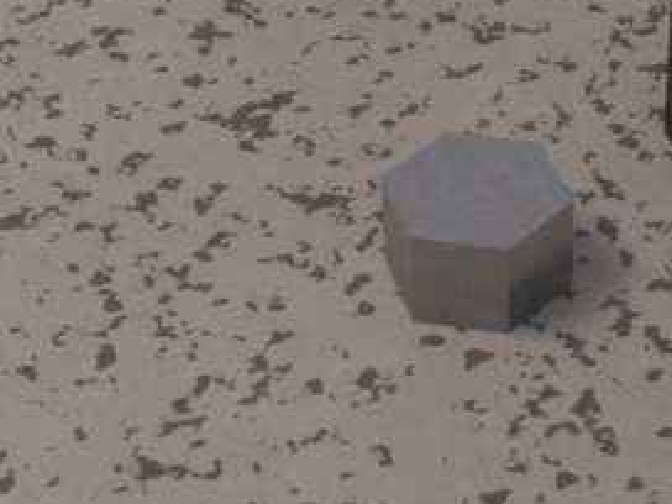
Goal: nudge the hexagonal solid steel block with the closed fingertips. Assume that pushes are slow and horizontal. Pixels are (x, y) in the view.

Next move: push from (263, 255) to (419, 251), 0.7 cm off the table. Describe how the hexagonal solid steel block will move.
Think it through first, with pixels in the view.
In the view, it goes mostly right.
The center of mass is at (477, 231). Projected to the push's height, it's at (477, 248).
The push's line passes through the center of mass.
Pushing right, through the center of mass, slides it with almost no turn.
Answer: It slides along with almost no turn.
